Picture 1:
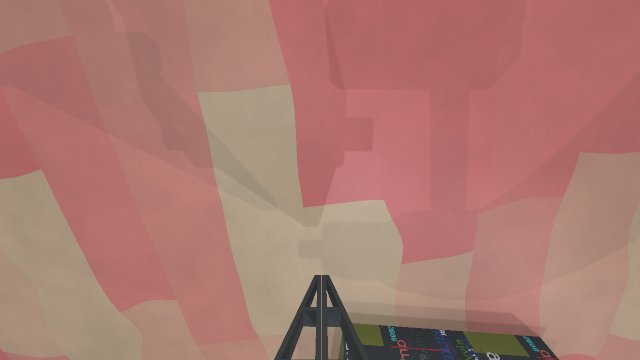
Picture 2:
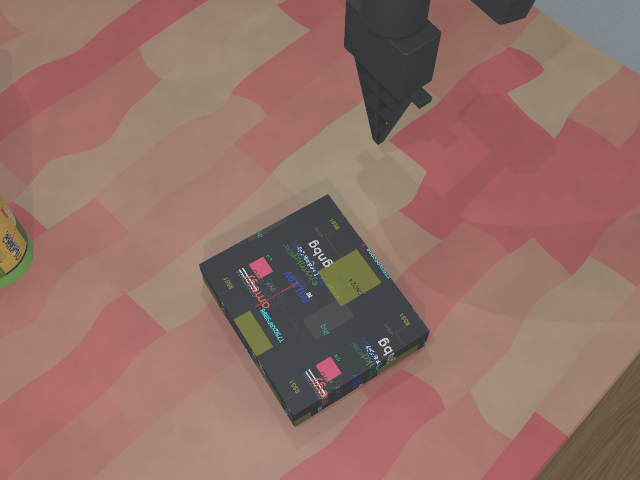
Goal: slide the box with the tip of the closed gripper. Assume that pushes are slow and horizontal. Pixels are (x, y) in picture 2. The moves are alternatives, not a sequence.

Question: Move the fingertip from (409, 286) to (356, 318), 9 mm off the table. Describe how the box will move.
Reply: It slides, and turns clockwise by about 10° (seen from above).

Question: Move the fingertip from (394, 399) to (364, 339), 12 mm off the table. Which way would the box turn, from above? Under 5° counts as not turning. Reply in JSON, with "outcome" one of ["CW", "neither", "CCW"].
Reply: {"outcome": "CCW"}

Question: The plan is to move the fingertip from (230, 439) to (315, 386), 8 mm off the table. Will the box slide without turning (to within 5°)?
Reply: No.

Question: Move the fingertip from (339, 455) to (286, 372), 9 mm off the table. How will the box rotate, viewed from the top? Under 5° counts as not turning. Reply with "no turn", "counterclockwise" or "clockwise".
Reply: clockwise

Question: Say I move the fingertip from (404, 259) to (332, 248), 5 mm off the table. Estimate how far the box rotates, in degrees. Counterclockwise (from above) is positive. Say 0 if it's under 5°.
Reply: 14

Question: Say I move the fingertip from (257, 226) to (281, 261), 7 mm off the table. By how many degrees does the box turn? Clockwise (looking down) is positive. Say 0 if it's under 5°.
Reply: 0
